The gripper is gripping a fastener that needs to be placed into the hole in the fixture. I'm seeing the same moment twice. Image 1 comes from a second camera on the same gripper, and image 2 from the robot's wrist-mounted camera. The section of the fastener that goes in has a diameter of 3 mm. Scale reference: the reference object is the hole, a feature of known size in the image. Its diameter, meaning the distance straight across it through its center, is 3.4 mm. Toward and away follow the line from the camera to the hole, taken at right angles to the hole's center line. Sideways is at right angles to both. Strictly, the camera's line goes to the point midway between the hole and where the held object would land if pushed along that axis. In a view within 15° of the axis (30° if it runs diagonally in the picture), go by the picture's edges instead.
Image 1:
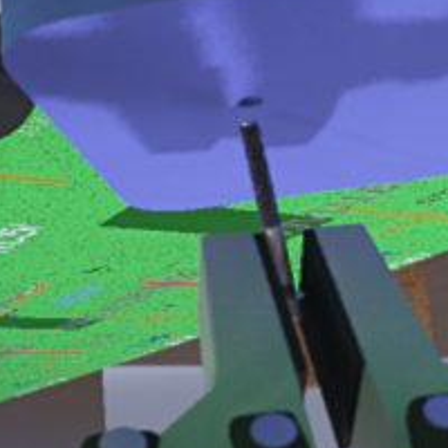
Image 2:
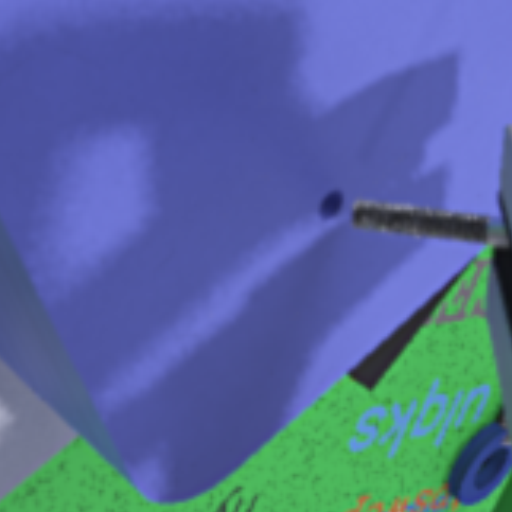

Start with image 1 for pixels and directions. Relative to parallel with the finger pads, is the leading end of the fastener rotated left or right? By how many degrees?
10° left
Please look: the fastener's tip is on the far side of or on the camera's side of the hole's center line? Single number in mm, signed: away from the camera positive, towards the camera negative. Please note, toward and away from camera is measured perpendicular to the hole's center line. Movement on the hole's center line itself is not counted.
1.2
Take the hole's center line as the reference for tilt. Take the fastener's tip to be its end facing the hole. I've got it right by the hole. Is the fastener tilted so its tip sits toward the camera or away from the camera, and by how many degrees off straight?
Tip toward the camera, 25°
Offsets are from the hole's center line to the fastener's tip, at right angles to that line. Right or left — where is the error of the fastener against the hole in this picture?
Left
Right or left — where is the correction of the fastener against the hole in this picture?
Right
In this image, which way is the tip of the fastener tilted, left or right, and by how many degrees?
Left, 6 degrees
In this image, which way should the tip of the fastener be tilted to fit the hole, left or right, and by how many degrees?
Right, 6 degrees
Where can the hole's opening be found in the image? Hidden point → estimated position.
(250, 102)
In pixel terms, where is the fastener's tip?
(247, 122)
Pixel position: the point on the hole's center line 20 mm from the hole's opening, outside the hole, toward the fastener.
(268, 253)
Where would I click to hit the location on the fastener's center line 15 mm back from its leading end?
(273, 234)
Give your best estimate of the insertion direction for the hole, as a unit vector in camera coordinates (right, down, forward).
[-0.04, -0.97, 0.25]
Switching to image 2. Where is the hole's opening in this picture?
(331, 205)
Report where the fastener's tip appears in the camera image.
(356, 213)
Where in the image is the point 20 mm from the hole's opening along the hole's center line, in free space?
(481, 306)
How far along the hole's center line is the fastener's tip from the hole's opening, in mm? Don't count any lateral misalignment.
2.2 mm
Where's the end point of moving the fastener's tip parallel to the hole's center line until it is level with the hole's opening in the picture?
(340, 203)
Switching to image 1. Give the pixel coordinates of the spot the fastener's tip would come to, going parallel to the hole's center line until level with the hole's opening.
(245, 106)
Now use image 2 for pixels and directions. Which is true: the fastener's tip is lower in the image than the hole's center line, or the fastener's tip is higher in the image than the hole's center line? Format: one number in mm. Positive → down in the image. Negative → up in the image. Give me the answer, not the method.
-0.7
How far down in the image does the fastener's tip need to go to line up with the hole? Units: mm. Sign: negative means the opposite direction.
0.7
